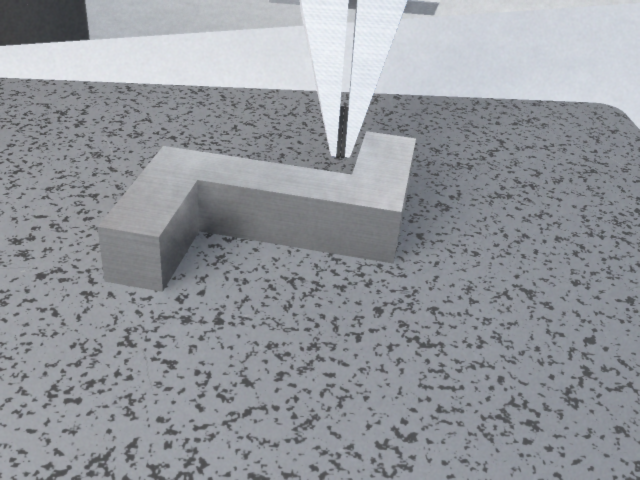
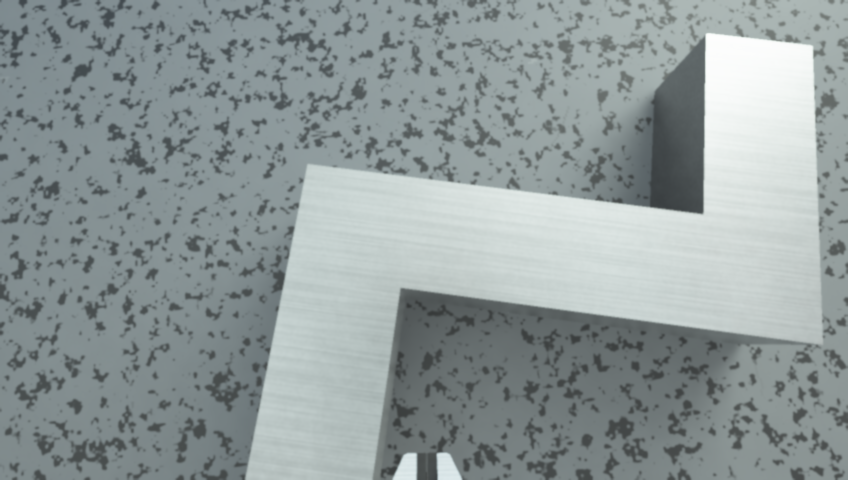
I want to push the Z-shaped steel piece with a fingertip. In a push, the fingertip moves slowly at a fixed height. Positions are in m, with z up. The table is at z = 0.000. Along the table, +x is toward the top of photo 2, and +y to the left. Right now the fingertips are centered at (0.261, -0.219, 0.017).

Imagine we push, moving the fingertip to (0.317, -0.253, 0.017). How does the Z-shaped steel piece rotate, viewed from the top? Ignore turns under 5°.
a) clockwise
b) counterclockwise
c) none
c
